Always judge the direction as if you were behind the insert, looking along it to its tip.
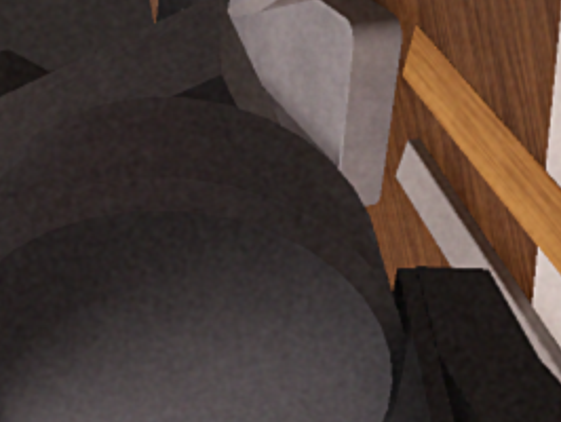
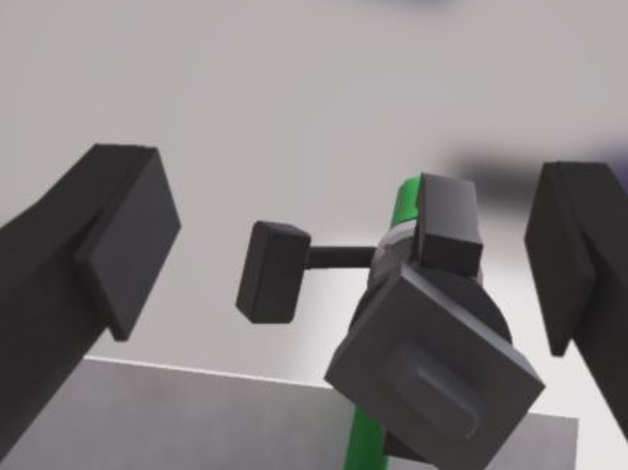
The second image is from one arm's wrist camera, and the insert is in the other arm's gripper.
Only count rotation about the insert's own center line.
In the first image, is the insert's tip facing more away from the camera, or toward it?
away
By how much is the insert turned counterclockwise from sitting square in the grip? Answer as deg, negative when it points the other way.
26
